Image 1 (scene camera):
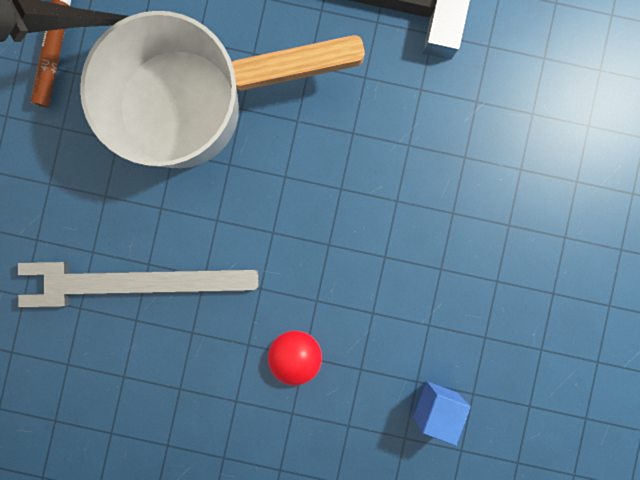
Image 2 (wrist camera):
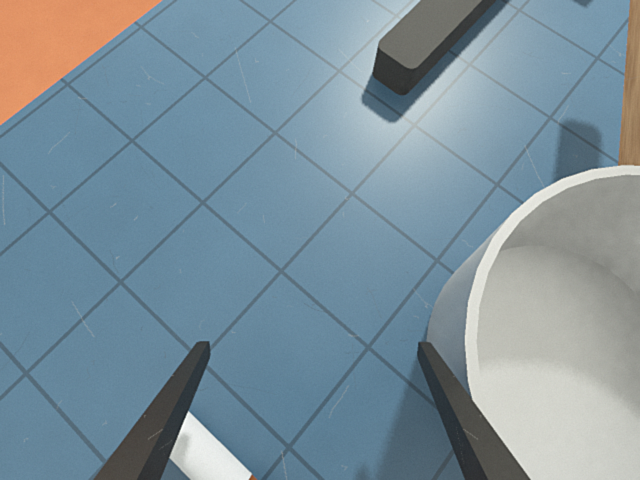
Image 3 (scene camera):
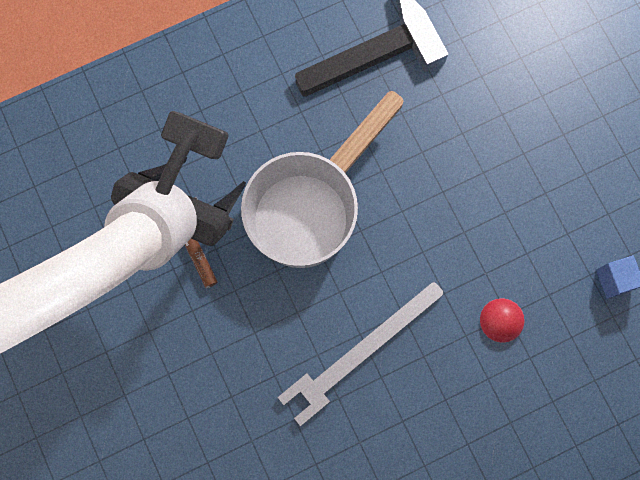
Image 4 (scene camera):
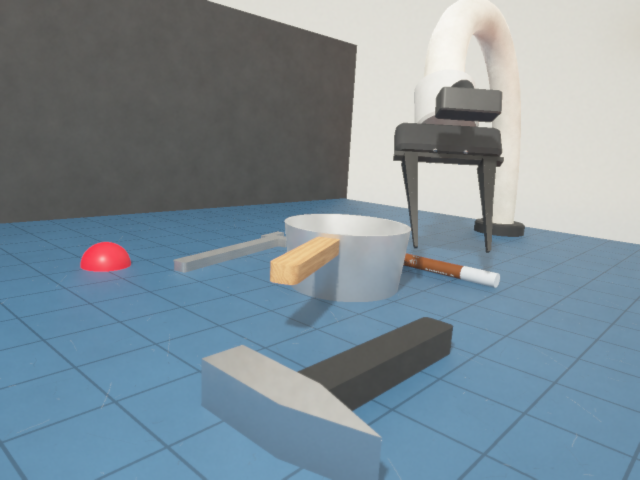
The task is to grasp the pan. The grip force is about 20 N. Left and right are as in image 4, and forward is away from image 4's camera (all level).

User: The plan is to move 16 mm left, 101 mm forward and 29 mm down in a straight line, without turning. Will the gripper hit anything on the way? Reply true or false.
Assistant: false
